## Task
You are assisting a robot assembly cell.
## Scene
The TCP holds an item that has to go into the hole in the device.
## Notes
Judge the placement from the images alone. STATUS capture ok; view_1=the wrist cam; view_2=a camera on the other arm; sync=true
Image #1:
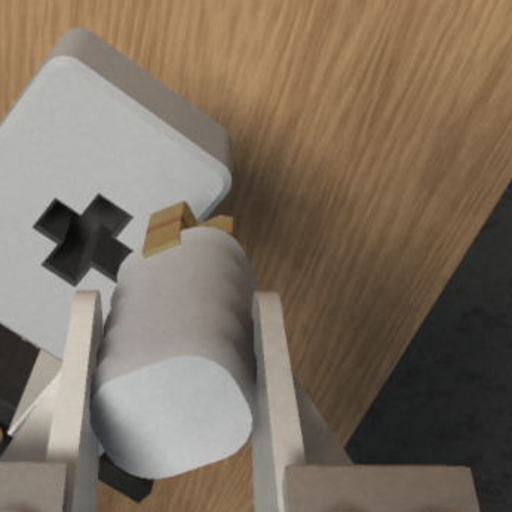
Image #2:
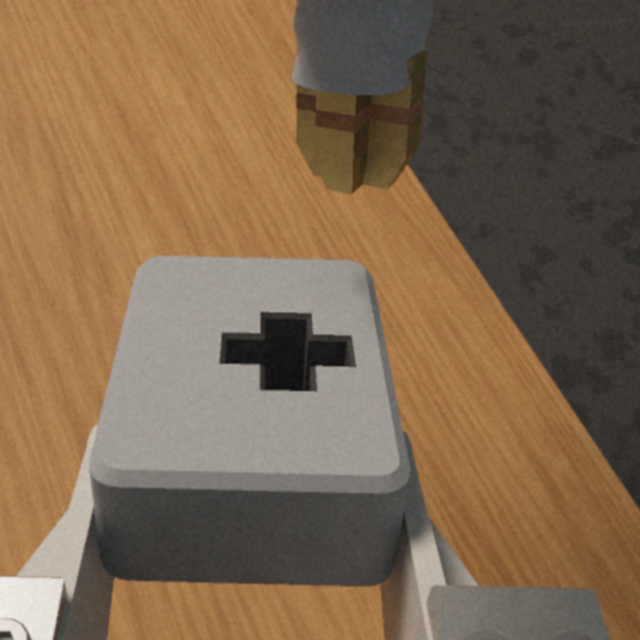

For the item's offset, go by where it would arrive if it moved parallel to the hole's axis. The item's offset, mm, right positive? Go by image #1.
16.9 mm
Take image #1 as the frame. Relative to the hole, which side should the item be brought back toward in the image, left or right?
Left
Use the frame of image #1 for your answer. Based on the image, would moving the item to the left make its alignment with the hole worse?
No
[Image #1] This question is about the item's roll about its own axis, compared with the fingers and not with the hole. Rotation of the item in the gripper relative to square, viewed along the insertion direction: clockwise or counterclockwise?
Counterclockwise
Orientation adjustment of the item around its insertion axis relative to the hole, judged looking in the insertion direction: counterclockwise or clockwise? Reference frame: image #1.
counterclockwise
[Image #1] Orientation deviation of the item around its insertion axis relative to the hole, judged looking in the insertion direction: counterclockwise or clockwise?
clockwise
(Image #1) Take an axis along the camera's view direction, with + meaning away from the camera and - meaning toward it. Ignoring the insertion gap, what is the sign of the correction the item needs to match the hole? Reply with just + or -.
+
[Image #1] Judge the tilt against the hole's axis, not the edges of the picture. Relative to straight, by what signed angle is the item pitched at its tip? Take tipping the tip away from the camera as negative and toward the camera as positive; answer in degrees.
-3°
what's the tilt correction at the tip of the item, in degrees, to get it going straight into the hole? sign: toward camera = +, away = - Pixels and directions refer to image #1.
+3°
